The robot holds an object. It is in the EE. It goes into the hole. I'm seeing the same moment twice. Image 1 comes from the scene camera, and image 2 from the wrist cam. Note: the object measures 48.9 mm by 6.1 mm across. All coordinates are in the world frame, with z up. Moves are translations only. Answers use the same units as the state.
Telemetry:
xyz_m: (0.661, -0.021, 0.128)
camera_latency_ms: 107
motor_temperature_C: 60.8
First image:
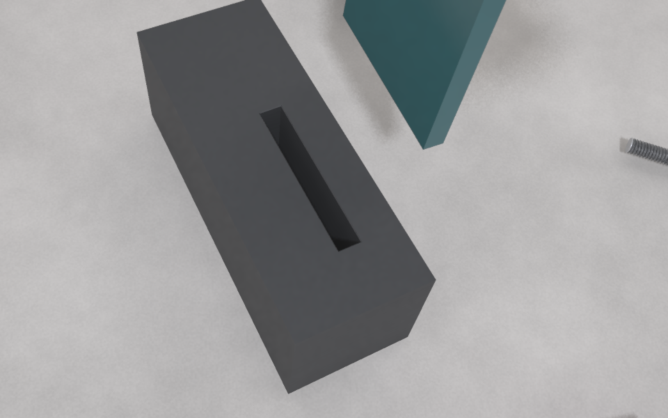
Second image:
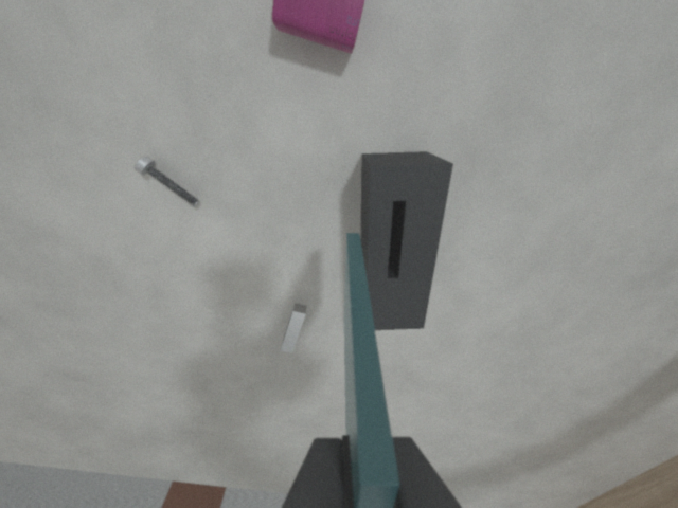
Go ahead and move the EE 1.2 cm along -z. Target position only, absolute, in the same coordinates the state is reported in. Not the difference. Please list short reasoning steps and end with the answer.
Now at (0.661, -0.021, 0.128)
Move by (0.000, 0.000, -0.012)
x: 0.661 + 0.000 = 0.661
y: -0.021 + 0.000 = -0.021
z: 0.128 - 0.012 = 0.116
Answer: (0.661, -0.021, 0.116)
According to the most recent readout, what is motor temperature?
60.8 C
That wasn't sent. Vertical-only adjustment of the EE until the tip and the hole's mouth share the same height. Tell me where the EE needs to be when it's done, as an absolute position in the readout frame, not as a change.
(0.661, -0.021, 0.107)
